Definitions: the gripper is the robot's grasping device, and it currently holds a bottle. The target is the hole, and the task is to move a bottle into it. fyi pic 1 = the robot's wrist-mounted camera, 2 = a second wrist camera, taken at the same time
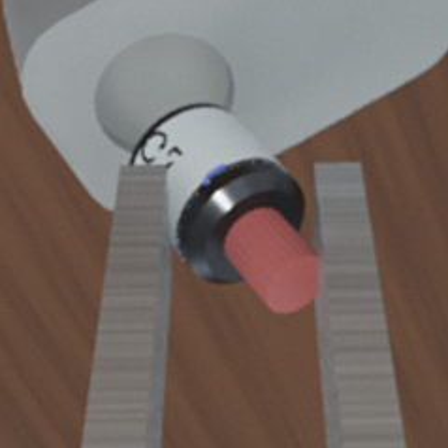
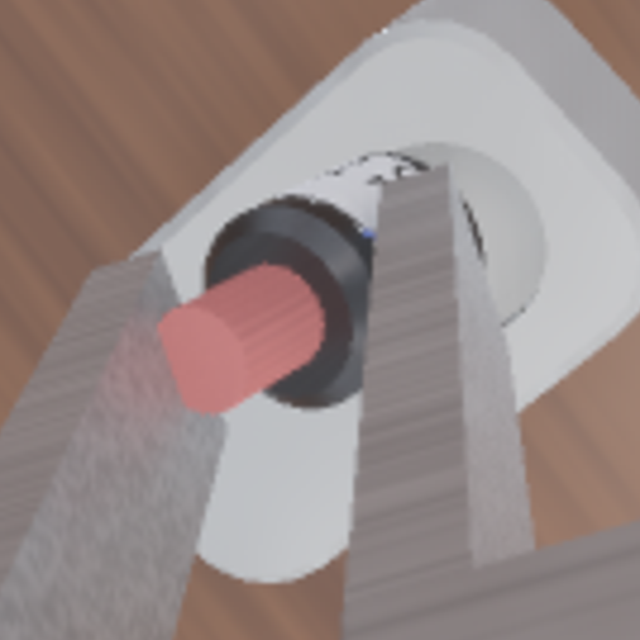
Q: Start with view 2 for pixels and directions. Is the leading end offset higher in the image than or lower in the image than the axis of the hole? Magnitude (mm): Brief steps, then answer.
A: Leading end at (407, 241), hole at (442, 244)
Gap along the axis ≈ 10.7 mm
Pushed straight in, it lands at (431, 212)
Its miss has a component of 31.7 px toward the top of the picture
Scale that way ≈ 8.74 px/mm
Offset = 31.7 / 8.74 = 3.6 mm
=> higher, 3.6 mm
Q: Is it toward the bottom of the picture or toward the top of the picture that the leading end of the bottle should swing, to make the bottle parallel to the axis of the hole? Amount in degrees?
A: down, 1°
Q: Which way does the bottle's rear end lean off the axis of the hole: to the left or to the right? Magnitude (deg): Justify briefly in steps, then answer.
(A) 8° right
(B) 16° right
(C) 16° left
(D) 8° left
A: Leading end at (407, 241)
30 mm back along its center line: (236, 339)
If it were straight, that would be at (322, 345)
The difference has a component of 90.5 px to the left
At about 10.92 px/mm, that's 90.5 / 10.92 = 8.3 mm
Its rear end leans asin(8.3 / 30) = 16° that way, so its leading end points to the right
=> C
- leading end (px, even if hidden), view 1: (179, 152)
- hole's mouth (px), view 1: (165, 97)
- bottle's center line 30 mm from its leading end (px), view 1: (276, 262)
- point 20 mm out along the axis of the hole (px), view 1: (191, 163)
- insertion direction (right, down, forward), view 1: [-0.27, -0.57, 0.77]
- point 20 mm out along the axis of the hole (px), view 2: (395, 305)
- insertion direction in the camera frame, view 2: [0.20, -0.27, 0.94]
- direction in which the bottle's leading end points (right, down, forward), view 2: [0.47, -0.26, 0.84]
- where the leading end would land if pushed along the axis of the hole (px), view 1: (166, 117)
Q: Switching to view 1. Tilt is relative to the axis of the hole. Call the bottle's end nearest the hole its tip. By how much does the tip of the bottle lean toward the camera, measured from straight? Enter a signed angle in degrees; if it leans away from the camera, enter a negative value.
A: 8°
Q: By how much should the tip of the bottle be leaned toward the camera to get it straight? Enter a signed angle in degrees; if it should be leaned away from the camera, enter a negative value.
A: -8°
